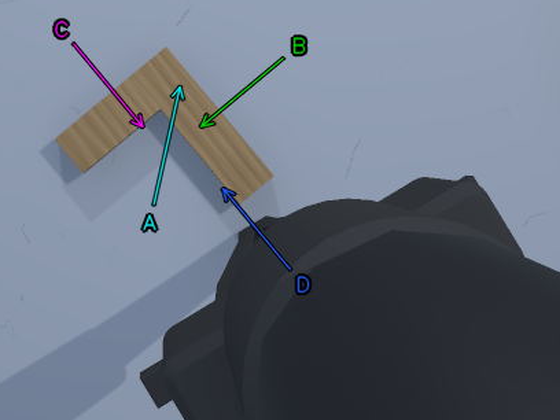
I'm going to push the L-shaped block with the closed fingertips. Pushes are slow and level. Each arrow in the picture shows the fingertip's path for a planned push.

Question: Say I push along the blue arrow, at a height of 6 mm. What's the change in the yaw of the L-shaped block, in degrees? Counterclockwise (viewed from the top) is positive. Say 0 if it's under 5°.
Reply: 0
